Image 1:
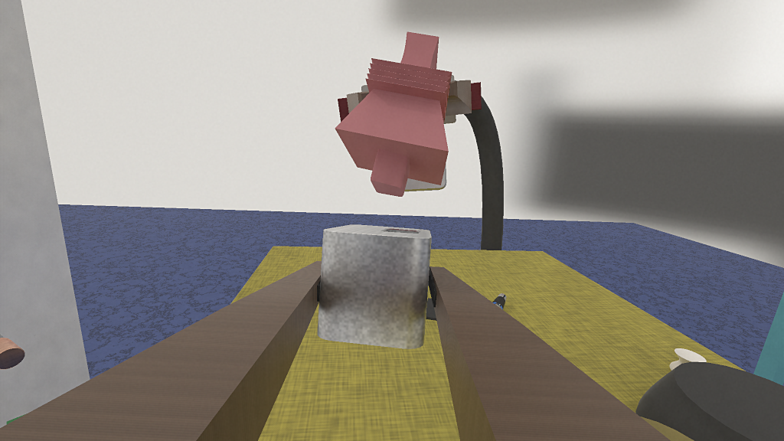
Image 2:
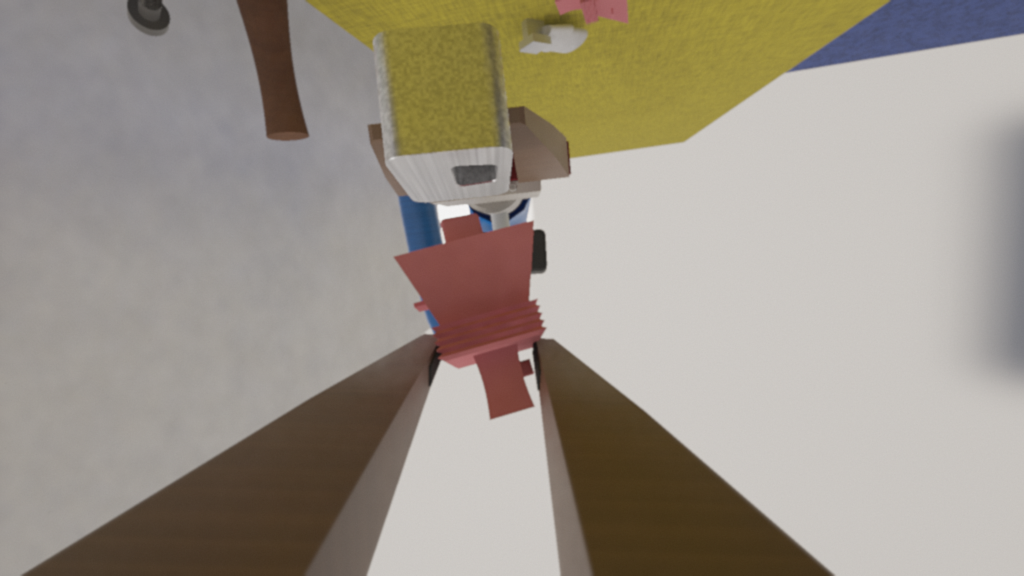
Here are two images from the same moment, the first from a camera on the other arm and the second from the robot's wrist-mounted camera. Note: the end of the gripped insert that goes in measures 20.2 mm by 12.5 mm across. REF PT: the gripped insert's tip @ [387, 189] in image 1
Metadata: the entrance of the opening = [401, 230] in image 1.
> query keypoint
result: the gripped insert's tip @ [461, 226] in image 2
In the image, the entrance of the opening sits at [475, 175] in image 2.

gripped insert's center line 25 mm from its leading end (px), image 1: [402, 133]
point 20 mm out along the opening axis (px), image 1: [404, 182]
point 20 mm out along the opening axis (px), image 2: [482, 233]
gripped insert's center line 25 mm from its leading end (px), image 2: [480, 295]
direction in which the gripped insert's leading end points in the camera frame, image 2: [-0.27, -0.93, 0.23]
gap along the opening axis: 16.5 mm
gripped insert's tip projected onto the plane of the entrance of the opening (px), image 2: [455, 178]
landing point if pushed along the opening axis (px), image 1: [384, 229]
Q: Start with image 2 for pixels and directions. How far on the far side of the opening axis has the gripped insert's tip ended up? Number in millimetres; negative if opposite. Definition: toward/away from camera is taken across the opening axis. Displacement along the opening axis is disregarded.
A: 1.5
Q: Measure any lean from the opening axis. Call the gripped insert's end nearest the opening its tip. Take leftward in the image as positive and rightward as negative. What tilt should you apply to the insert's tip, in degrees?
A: -9°
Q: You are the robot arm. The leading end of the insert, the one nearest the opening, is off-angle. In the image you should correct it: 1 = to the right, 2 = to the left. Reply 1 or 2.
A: 1
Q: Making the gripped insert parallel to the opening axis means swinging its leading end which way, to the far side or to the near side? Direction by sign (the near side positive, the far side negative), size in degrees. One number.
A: 12
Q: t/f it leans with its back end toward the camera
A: true
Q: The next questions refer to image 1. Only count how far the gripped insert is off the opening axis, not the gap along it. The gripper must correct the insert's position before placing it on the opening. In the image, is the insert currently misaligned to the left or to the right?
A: To the left
